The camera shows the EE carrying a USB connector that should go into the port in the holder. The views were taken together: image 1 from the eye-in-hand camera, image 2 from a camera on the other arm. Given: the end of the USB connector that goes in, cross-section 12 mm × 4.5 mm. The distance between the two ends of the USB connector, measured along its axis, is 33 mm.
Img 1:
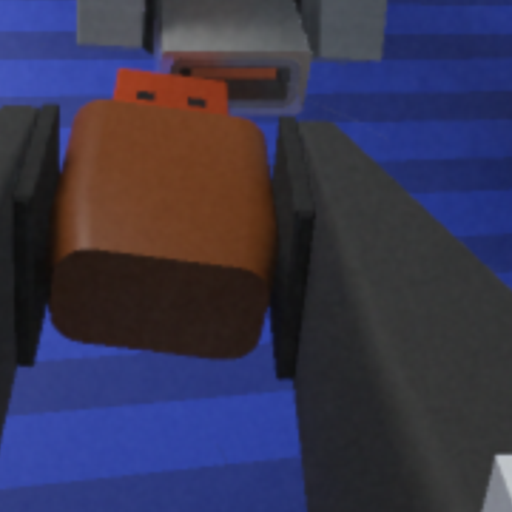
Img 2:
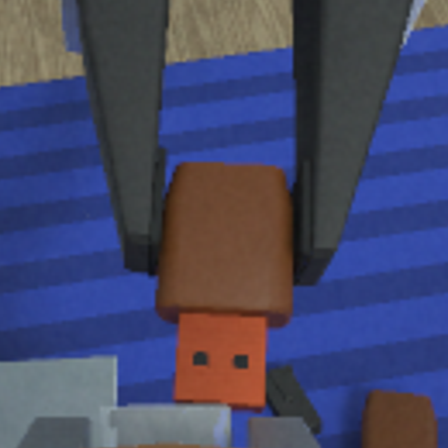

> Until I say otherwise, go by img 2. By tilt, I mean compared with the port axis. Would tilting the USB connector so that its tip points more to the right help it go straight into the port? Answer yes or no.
yes
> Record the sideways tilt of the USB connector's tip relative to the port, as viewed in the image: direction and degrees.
Left, 6°
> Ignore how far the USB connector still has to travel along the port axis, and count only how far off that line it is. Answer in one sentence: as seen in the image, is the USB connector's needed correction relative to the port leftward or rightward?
Its needed correction is leftward.
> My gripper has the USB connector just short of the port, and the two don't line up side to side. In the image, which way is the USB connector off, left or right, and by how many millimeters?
Right, 7.3 mm
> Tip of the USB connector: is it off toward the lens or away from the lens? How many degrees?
Away from the lens, 11°
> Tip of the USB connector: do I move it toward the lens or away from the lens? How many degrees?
Toward the lens, 11°
